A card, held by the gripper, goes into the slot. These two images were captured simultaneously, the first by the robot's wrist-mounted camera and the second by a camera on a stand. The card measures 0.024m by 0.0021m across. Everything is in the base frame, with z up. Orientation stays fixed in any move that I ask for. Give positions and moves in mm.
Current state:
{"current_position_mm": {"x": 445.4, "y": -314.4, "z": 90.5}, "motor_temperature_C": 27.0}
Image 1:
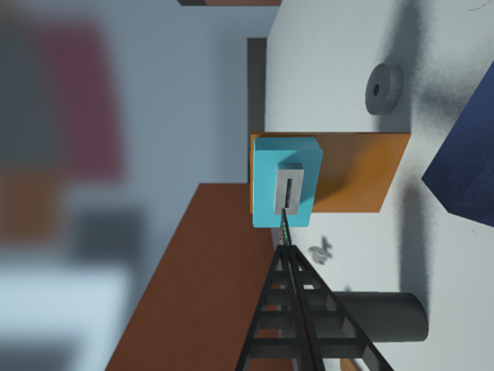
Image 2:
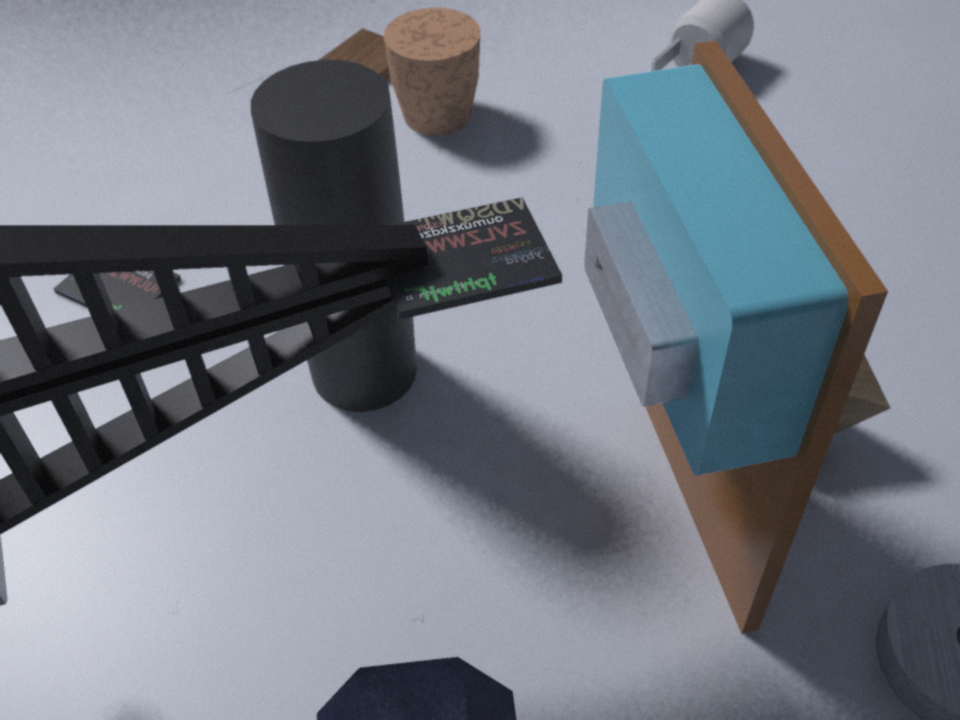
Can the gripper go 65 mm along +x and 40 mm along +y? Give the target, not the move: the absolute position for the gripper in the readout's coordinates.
{"x": 510.4, "y": -274.4, "z": 90.5}
